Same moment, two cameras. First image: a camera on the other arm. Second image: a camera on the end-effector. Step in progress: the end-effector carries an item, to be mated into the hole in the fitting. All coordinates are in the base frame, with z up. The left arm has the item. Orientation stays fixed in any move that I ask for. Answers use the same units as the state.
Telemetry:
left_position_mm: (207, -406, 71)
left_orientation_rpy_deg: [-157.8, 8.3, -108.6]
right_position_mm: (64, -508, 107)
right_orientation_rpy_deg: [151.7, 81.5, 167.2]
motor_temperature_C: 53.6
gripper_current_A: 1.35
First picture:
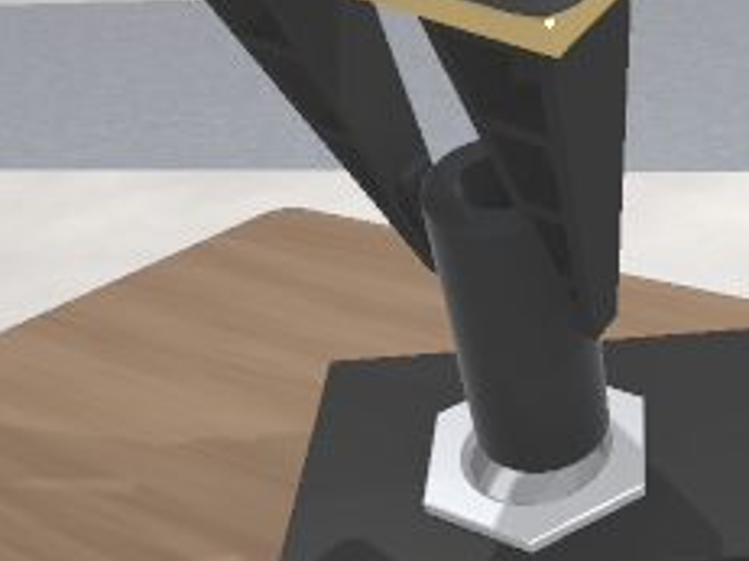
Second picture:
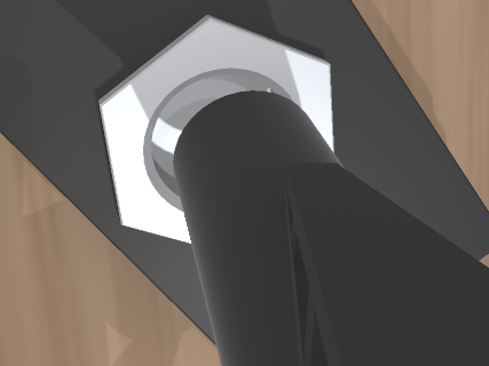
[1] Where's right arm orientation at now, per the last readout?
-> [151.7, 81.5, 167.2]
